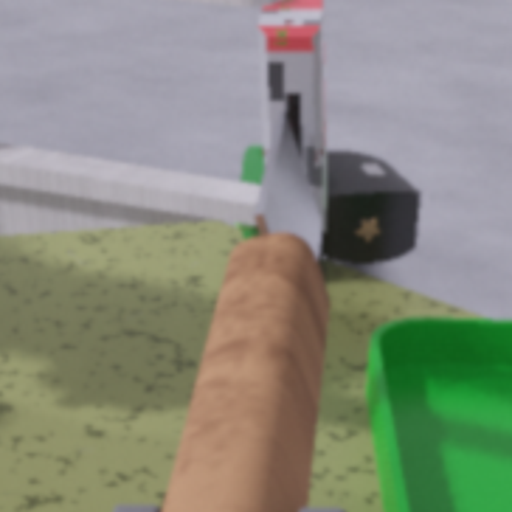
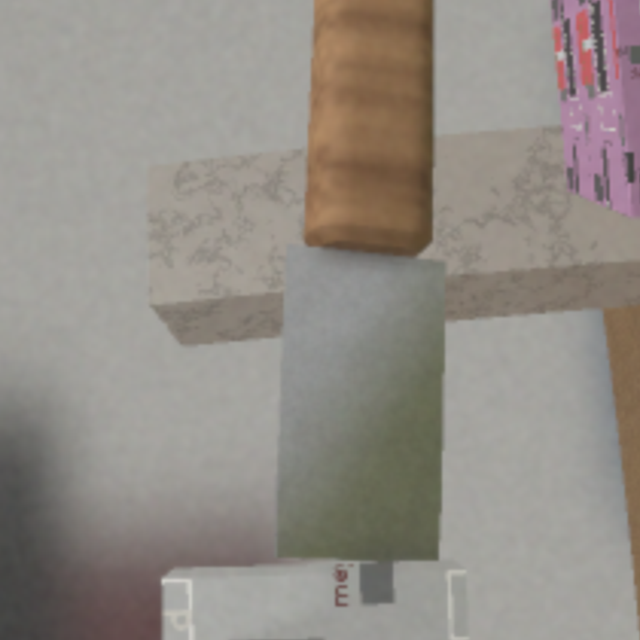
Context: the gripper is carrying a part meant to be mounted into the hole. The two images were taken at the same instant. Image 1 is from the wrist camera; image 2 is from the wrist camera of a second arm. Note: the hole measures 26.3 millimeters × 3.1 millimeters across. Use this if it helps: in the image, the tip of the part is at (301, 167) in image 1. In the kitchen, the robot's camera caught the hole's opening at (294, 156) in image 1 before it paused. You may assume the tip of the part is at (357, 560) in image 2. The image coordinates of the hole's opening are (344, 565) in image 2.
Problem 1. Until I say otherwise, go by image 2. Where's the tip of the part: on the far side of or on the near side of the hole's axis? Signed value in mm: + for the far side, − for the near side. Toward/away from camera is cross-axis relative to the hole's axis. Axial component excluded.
1.3
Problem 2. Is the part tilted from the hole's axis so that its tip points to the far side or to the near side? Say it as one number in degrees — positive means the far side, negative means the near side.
2.6
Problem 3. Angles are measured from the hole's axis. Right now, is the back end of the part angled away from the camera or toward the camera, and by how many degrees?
Toward the camera, 2.6 degrees
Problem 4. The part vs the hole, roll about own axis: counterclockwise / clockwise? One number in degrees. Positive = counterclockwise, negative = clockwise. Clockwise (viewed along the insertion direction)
15.4
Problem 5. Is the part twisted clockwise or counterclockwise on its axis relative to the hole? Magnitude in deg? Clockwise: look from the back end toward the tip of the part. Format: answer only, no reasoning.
15.4 deg counterclockwise
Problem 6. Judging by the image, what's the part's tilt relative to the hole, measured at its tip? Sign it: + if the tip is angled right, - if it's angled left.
-3.7°
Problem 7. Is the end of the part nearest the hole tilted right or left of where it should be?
left
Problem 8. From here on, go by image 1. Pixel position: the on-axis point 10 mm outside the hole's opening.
(293, 174)
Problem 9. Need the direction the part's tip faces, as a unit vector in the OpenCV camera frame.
[0.02, -0.55, 0.83]
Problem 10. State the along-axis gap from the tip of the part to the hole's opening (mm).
0.8
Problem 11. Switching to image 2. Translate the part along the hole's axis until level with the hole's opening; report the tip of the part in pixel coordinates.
(358, 566)
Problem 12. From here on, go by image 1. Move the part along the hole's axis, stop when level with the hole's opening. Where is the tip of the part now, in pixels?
(301, 166)
